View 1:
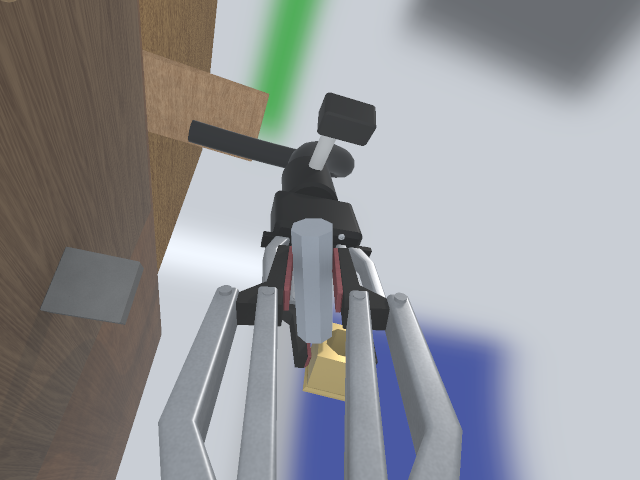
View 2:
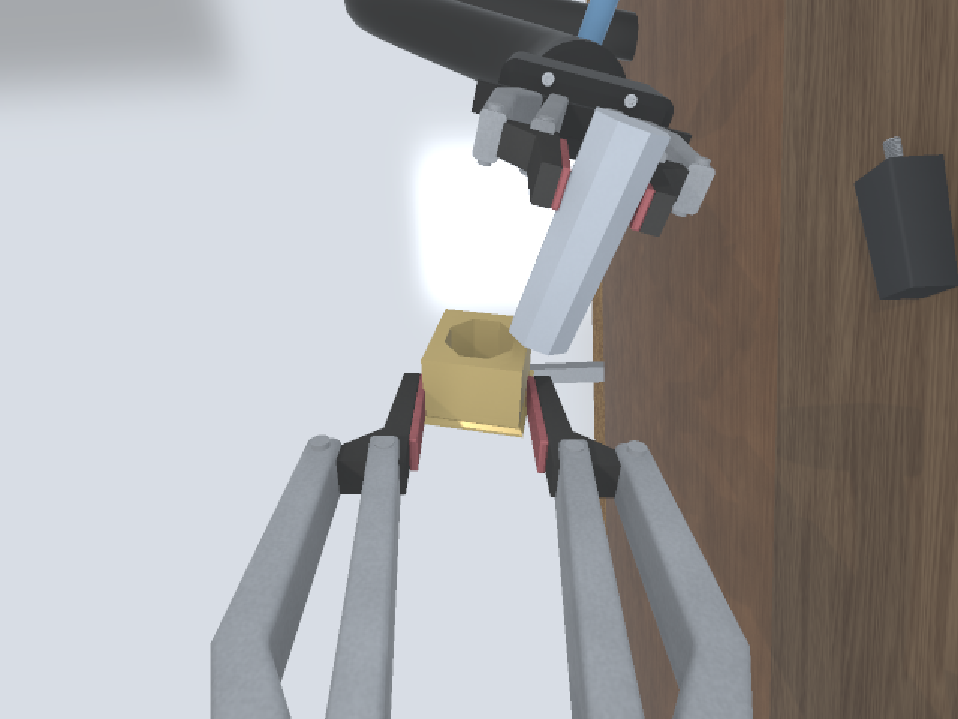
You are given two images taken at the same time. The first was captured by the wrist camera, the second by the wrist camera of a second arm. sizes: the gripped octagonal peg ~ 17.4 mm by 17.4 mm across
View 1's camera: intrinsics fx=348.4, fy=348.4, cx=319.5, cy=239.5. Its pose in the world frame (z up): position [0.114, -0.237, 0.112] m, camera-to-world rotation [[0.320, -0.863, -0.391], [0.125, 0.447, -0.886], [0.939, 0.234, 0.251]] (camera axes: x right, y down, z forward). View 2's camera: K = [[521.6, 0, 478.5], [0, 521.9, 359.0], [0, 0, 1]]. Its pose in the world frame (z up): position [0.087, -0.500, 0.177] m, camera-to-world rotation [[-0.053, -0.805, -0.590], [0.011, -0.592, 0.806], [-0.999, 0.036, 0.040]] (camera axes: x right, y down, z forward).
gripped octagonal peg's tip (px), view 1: [315, 330]
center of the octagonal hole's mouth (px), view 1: [345, 343]
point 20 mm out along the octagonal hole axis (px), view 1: [357, 312]
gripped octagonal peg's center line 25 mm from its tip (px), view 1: [314, 291]
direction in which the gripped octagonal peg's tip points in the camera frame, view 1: [0.02, 0.88, 0.47]
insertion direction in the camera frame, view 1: [-0.27, 0.87, 0.40]
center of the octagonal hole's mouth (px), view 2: [480, 337]
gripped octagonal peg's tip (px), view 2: [539, 335]
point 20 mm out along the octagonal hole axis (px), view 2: [480, 276]
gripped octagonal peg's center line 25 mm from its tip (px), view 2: [572, 258]
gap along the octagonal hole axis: 2.8 mm
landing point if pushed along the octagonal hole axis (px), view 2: [538, 343]
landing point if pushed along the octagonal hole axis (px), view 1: [313, 335]
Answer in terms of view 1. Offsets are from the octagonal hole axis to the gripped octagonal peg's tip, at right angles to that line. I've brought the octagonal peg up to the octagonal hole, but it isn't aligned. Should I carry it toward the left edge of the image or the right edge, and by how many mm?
The right edge, 16.7 mm
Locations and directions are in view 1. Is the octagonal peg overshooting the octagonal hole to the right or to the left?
left
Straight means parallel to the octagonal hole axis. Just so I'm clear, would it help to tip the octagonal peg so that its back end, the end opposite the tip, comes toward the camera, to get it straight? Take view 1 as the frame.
No
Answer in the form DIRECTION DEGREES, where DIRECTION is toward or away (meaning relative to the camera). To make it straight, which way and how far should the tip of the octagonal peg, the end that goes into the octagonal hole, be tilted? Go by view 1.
toward 7.9
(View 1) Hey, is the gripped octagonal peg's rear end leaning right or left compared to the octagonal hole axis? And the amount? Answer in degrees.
15.0 degrees left
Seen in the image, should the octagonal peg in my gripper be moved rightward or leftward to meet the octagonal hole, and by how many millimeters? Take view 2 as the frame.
Leftward, 17.0 mm
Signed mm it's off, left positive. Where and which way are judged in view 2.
-17.0 mm
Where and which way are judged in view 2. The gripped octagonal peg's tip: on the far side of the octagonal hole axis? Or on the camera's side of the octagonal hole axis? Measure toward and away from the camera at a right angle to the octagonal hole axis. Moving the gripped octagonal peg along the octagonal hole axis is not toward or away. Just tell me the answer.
camera's side
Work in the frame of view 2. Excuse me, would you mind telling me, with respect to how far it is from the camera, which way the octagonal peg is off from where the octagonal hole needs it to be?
Too near the camera
